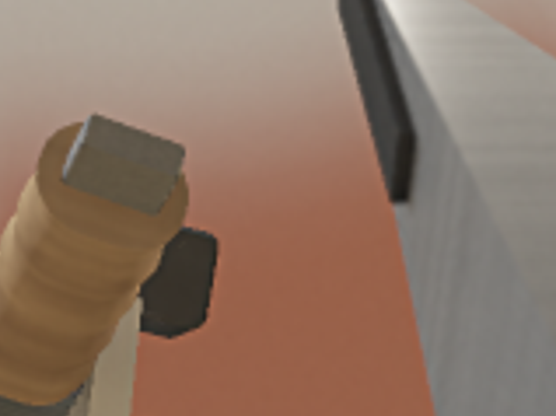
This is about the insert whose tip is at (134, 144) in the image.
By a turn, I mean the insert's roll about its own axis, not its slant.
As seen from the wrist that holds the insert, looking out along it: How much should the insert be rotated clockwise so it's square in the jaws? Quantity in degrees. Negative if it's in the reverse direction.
7

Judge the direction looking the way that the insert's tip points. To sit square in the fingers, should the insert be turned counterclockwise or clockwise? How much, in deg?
7° clockwise

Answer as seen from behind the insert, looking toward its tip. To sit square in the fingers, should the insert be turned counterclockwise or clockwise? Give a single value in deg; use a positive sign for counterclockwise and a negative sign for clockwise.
-7
